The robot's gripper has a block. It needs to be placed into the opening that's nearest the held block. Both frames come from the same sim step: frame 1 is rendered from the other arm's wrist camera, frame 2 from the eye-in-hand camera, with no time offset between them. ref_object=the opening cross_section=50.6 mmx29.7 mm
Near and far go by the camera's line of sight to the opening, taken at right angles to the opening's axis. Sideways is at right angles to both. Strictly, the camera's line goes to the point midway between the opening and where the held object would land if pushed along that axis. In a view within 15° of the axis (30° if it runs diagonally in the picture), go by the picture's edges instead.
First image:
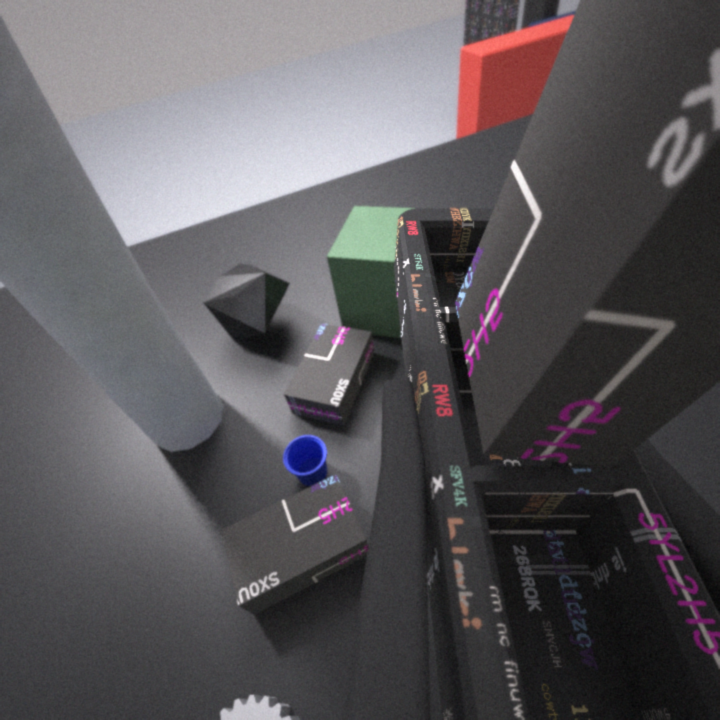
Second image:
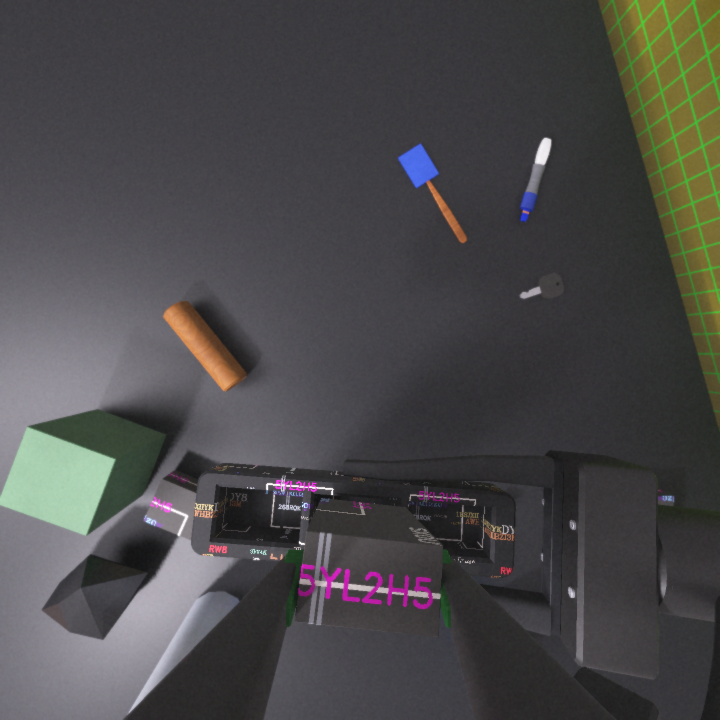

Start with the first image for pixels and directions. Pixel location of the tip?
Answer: (521, 373)
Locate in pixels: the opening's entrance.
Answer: (513, 378)
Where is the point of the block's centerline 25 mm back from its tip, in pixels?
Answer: (572, 298)
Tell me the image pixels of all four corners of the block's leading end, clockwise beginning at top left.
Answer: (455, 303), (549, 315), (610, 468), (483, 454)
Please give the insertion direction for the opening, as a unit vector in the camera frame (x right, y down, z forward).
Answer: [0.00, 0.67, 0.74]
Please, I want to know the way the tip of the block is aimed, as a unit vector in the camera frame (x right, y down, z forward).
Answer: [-0.14, 0.65, 0.74]
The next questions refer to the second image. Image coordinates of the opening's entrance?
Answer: (354, 523)
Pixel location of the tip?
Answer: (360, 528)
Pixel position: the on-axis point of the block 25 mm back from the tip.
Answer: (362, 539)
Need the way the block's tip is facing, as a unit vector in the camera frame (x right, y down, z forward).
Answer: [-0.04, 0.23, 0.97]
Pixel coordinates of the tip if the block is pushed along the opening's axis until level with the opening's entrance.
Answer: (360, 525)
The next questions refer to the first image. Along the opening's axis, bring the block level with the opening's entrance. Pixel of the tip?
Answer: (514, 389)
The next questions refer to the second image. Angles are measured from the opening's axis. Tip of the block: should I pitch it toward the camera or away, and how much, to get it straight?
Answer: Toward, 8°
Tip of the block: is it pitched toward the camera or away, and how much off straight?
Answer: Away, 8°
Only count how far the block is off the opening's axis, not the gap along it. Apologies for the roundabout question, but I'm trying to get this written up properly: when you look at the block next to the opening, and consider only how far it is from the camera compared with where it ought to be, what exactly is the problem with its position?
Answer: It's too far from the camera
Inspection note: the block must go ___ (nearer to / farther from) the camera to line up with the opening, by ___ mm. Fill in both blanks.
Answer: Nearer to, 1 mm
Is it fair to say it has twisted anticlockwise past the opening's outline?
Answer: No
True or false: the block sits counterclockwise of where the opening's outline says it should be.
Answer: False.
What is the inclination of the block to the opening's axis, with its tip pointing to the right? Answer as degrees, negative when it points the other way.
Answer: -2
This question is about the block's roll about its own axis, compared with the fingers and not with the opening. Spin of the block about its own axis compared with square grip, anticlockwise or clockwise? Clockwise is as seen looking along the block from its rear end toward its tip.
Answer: Clockwise
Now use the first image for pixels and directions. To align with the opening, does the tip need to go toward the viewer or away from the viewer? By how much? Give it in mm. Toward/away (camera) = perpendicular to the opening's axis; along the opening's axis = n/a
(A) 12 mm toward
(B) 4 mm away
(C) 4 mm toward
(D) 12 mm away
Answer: B
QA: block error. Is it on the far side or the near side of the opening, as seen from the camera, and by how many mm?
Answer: Near side, 4 mm
